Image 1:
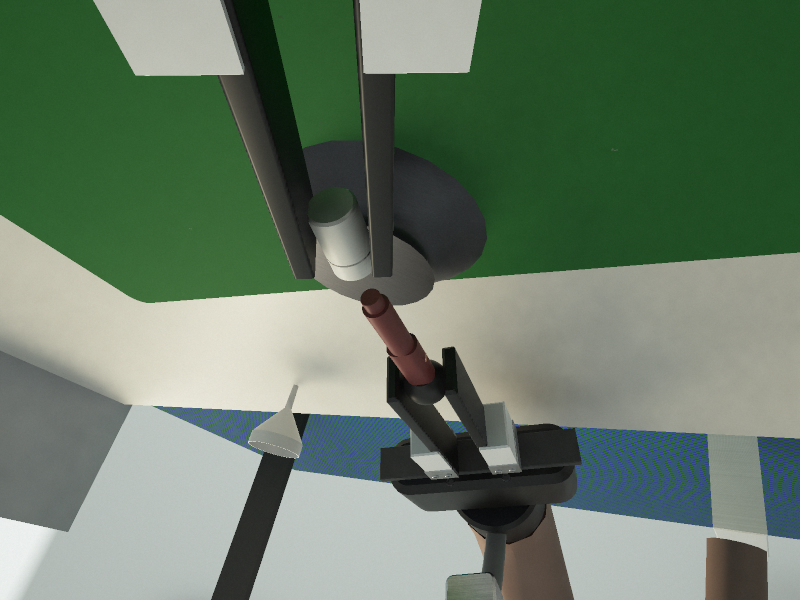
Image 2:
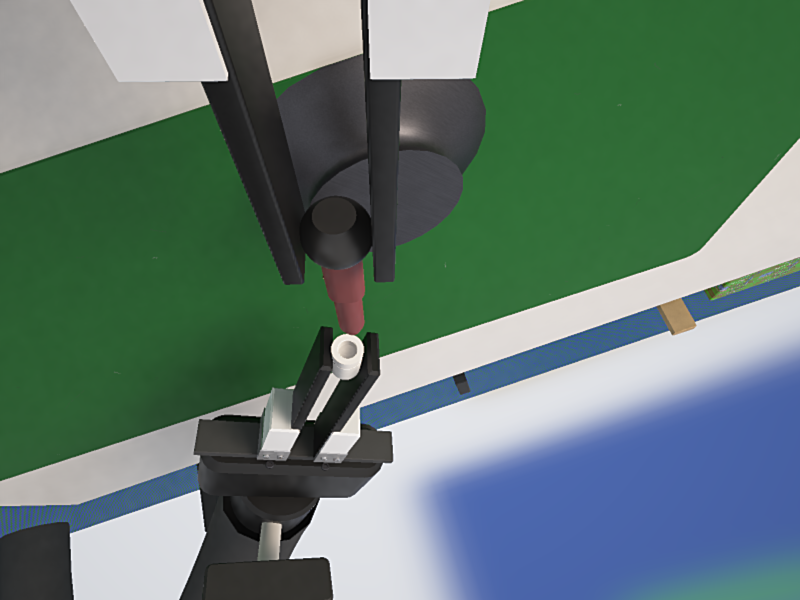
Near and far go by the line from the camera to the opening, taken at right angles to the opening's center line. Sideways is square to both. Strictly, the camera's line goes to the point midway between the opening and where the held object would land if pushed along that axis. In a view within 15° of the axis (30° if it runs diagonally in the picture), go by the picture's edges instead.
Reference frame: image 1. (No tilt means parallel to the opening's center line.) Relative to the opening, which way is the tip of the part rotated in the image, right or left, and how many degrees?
Left, 6 degrees

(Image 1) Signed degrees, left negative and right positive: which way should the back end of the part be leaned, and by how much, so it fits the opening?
-6°

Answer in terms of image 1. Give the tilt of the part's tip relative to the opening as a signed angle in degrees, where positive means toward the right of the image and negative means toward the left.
-6°

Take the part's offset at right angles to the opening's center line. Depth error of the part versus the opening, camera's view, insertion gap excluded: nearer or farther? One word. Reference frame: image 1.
farther

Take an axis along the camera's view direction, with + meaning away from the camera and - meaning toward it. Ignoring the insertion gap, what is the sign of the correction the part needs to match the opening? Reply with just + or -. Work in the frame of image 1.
-

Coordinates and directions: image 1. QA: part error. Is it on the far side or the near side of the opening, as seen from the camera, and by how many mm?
Far side, 2 mm
